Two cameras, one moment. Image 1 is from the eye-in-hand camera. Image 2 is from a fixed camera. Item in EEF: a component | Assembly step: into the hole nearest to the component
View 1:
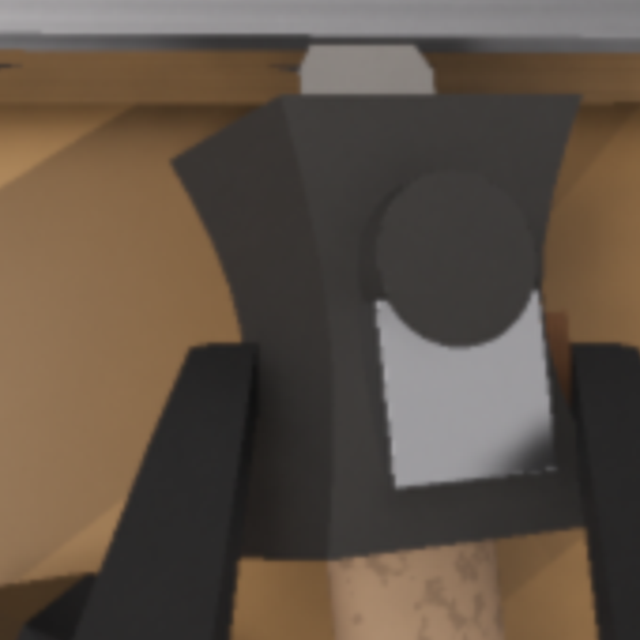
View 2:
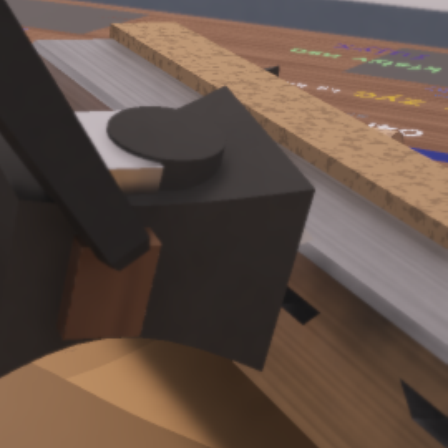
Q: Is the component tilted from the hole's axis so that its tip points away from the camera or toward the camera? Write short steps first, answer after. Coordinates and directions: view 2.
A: If it were straight, the component would be seen about 66° from end-on
It's seen about 63° from end-on
Its rear end leans 66 - 63 = 3° toward the camera, so its tip points away from the camera
Final answer: away
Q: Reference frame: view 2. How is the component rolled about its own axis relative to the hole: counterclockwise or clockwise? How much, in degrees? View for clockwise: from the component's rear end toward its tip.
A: clockwise, 14°
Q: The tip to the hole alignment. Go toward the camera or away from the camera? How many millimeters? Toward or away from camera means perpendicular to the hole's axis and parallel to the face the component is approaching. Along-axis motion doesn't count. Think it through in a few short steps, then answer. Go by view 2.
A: View 2: tip at (296, 224), hole at (291, 302)
View 1: tip at (359, 47), hole at (349, 69)
Let g be the gap along the axis, d the offset away from view 2's camera, and s the offset downward in view 2
s ≈ -11.0 mm
In view 2 it looks -0.8 mm out along the axis: 0.91 g + 0.4 d + 0.01 s = -0.8
In view 1 it looks 1.1 mm across the axis (right is positive): -0.99 d + 0.14 s = 1.1
Solving: g = 0.4 mm, d = -2.7 mm
Final answer: away, 2.7 mm
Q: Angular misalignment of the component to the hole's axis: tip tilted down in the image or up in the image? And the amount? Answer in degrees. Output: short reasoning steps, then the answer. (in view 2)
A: Tip at (296, 224)
30 mm back along its center line: (88, 232)
If it were straight, that would be at (84, 228)
The difference has a component of 4.2 px down in the image
At about 7.22 px/mm, that's 4.2 / 7.22 = 0.6 mm
Its rear end leans asin(0.6 / 30) = 1° that way, so its tip points up in the image
Final answer: up, 1°
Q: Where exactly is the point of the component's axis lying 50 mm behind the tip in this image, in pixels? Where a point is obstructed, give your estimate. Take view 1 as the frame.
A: (414, 578)
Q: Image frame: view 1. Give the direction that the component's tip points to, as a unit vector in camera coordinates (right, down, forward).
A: [-0.10, -0.99, 0.02]
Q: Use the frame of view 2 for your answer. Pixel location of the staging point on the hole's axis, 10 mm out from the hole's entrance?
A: (222, 304)
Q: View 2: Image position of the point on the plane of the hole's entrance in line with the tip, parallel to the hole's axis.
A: (299, 224)
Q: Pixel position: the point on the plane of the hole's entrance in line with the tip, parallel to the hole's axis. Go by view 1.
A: (359, 42)
